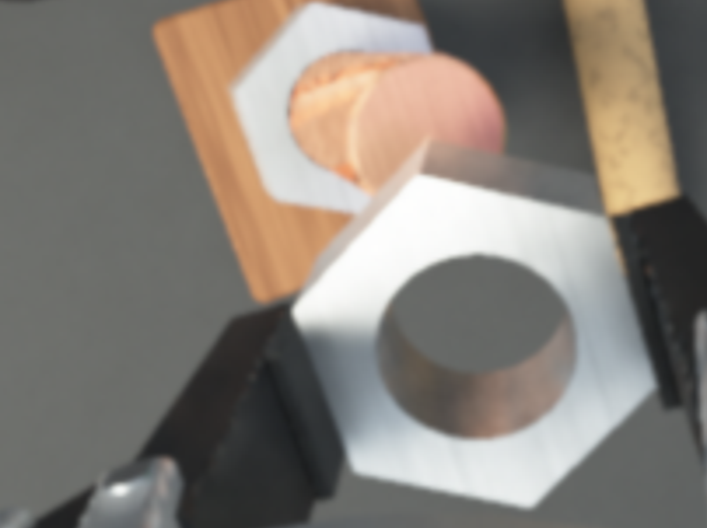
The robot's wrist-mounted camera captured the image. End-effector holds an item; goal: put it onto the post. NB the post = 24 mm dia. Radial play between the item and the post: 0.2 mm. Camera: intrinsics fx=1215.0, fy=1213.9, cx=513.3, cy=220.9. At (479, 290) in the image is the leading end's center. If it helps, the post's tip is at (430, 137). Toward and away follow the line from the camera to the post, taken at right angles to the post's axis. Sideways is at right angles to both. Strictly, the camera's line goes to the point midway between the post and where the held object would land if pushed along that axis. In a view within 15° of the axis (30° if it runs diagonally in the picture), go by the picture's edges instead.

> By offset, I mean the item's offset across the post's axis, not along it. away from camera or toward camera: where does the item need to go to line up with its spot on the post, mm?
toward camera, 13 mm

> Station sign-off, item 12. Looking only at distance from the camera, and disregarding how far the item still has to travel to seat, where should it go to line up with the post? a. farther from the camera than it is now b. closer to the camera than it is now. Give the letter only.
b

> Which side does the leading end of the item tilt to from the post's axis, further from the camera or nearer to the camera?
Further

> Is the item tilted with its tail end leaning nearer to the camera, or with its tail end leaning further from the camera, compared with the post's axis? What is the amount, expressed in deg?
Nearer, 10.6°

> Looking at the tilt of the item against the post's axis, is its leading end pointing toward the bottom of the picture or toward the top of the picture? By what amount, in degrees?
Up, 15.3°

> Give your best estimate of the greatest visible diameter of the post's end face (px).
152 px

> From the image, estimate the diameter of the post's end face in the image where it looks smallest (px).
147 px

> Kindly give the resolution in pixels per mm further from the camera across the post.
6.8

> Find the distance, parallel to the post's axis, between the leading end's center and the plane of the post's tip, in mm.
Hard to tell when looking along the axis: probably 2 to 20 mm. A look from the side would settle it.

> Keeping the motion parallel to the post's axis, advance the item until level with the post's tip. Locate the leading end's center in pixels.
(453, 272)
